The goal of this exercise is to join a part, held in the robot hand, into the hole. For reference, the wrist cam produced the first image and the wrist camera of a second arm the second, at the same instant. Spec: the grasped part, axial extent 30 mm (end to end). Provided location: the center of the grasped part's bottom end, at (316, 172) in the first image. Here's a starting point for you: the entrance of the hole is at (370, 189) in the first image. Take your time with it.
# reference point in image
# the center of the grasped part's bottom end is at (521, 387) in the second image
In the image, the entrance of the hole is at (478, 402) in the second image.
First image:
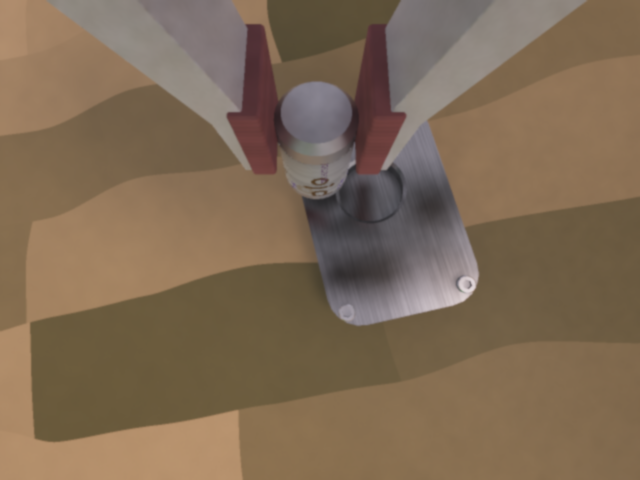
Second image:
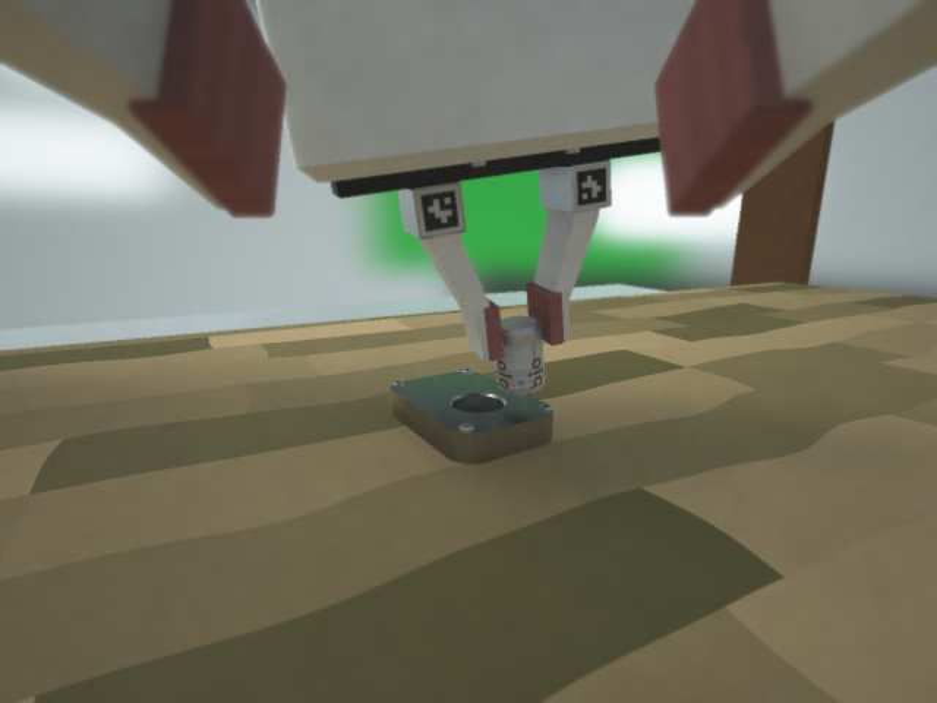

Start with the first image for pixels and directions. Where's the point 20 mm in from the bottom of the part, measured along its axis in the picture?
(316, 138)
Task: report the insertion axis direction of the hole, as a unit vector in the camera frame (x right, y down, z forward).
[0.16, 0.12, 0.98]
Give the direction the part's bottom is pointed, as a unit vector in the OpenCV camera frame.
[0.00, 0.22, 0.98]
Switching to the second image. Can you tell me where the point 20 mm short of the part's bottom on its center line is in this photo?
(518, 345)
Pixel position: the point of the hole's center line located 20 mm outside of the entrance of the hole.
(478, 358)
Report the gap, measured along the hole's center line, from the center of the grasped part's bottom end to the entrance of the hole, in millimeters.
6.3
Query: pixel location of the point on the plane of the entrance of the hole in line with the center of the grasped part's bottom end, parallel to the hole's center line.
(521, 401)
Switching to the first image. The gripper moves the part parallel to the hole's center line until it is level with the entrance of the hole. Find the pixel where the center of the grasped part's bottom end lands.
(319, 179)
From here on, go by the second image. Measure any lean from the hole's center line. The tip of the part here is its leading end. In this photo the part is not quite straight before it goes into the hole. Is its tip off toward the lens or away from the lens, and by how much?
Away from the lens, 8.7°
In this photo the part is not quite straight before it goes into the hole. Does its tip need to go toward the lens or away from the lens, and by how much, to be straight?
Toward the lens, 8.7°
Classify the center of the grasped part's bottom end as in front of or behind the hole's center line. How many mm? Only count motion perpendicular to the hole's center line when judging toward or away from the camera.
2.5 mm behind
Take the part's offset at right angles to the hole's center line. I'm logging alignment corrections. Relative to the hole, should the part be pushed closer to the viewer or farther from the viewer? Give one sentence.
It should be pushed closer to the viewer.
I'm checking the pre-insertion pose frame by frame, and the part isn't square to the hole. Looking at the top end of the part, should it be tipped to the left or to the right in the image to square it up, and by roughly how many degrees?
To the right, about 6.2°
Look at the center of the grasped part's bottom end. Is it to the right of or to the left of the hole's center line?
Right
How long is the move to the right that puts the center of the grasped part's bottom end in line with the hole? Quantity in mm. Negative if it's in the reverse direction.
-18.9
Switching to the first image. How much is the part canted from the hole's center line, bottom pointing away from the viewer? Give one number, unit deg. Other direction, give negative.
-4.5
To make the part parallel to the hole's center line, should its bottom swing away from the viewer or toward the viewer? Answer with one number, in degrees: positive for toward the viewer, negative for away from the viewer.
-4.5
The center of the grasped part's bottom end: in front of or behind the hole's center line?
Behind
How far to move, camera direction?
7.2 mm toward the camera.
